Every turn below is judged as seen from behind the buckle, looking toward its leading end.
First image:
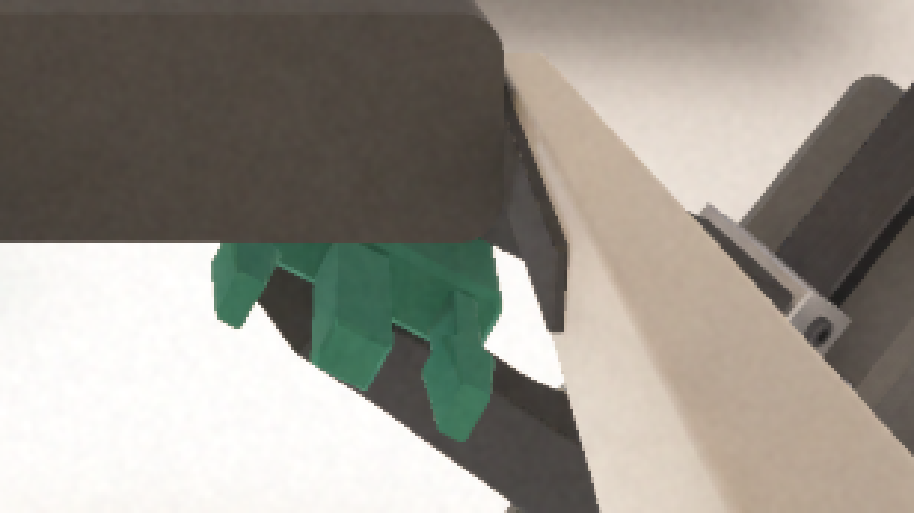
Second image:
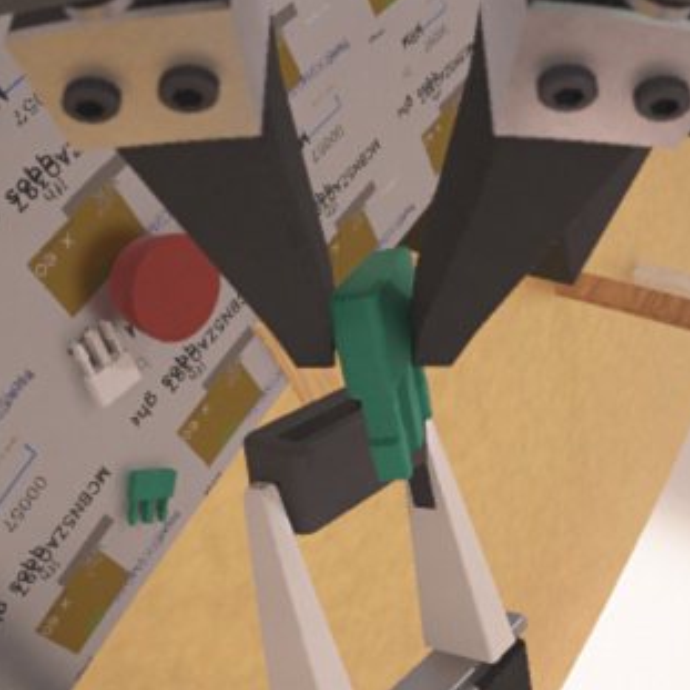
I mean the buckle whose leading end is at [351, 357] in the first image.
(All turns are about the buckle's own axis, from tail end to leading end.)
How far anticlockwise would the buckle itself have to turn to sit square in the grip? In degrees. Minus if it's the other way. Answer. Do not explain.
13.3
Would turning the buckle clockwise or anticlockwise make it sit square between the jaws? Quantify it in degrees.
anticlockwise, 13.3°
